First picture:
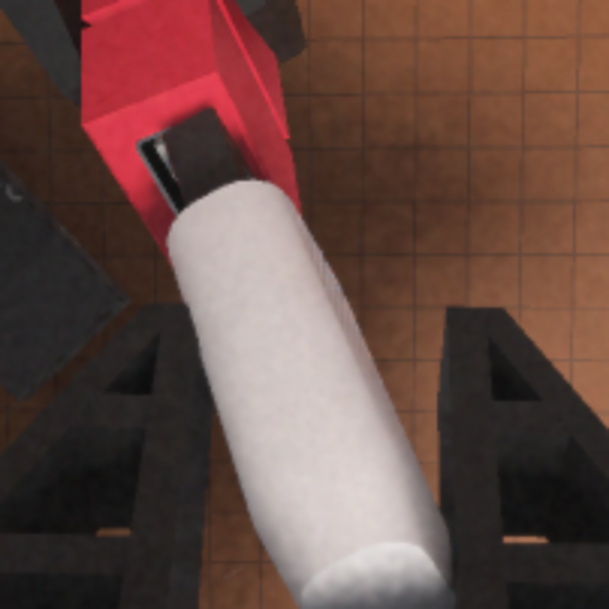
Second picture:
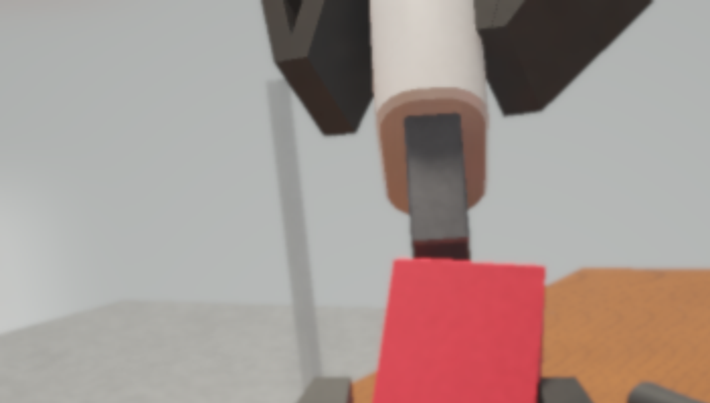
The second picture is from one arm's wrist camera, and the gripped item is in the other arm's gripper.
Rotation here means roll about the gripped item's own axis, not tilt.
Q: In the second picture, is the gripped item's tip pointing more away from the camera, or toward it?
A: Toward

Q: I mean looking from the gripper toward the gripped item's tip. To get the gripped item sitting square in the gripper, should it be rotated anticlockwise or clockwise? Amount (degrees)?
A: Clockwise, 23.7 degrees

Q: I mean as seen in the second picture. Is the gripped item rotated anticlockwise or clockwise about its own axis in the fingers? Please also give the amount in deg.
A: Clockwise, 23.7 degrees

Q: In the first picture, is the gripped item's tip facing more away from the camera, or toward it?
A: Away
